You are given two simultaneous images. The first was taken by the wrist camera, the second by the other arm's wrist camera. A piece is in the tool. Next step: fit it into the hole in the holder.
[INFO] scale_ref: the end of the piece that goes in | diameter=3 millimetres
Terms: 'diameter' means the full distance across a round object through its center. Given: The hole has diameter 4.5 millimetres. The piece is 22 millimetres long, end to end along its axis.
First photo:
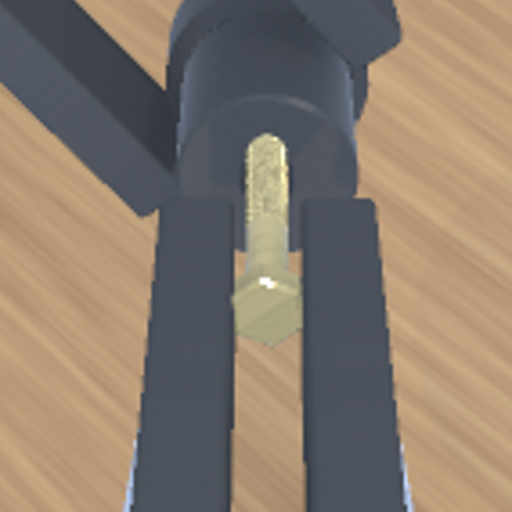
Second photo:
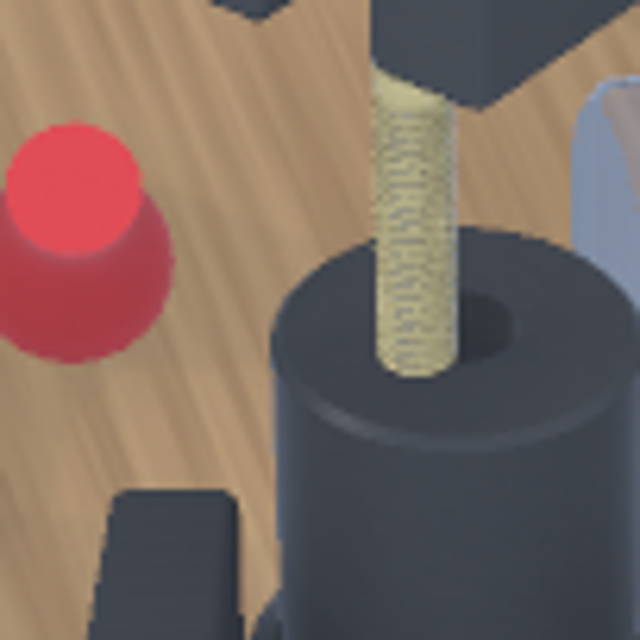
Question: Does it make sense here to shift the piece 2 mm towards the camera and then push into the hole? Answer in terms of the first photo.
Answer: Not yet. That move goes the wrong way. Move the piece 2 mm away from the camera. Then push it straight in.
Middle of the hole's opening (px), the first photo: (266, 178)
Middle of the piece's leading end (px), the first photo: (267, 151)
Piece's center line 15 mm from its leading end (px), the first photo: (267, 260)
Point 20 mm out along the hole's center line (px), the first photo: (266, 330)
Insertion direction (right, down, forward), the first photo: [0.05, -0.35, 0.94]
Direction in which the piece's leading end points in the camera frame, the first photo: [0.05, -0.35, 0.94]
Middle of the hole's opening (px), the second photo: (457, 326)
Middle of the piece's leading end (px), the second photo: (417, 354)
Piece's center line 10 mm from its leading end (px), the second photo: (414, 122)
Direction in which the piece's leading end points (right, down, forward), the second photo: [0.02, 0.89, 0.45]
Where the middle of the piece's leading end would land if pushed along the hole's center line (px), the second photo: (417, 356)
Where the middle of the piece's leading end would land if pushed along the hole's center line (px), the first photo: (267, 151)

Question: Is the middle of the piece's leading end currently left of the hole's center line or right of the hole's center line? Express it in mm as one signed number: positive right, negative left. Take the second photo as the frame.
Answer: -1

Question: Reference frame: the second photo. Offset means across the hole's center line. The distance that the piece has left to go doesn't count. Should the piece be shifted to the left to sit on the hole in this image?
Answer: No
